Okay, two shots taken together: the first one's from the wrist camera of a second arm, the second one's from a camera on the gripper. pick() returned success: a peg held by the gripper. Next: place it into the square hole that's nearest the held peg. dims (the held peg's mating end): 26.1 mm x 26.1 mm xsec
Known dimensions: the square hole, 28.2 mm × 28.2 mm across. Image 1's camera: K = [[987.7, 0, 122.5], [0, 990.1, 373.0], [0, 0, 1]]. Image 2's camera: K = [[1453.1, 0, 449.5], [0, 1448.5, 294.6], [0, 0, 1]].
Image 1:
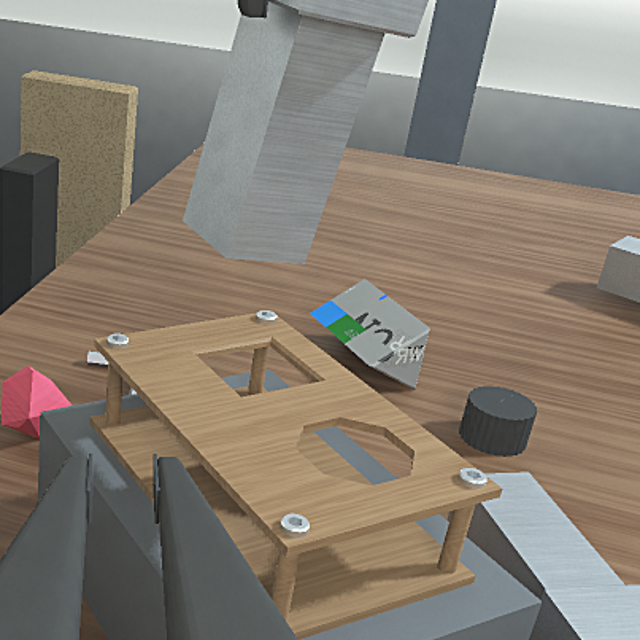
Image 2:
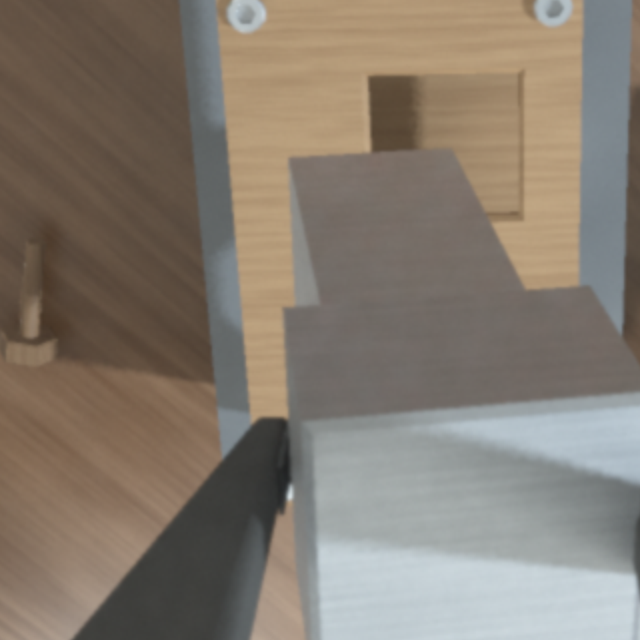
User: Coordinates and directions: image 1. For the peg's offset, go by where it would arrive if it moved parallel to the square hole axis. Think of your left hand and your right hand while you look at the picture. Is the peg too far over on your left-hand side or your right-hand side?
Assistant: It's too far over on the left-hand side.
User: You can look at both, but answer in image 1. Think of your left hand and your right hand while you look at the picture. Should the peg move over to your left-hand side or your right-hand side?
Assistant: It should move over to the right-hand side.
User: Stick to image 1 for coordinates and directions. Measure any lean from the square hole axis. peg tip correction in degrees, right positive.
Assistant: 9.6
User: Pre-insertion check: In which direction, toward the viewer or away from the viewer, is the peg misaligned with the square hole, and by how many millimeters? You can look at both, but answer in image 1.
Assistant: Toward the viewer, 6.9 mm
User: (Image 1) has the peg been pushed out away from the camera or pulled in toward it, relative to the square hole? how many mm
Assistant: pulled in toward the camera, 6.9 mm
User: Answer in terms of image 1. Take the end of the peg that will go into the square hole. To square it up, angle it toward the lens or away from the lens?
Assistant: Away from the lens
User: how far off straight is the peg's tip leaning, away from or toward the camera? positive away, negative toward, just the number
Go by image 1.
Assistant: -3.7°
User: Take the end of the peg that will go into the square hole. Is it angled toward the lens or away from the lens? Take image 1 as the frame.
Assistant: Toward the lens
